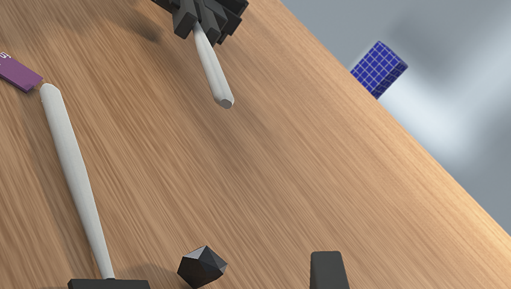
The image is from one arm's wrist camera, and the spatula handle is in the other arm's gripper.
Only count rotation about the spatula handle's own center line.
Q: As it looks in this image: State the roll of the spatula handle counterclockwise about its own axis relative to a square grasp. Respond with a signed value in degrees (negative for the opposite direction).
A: -1.3
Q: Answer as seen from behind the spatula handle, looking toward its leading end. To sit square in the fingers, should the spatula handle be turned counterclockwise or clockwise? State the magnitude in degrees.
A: Clockwise, 1.3°
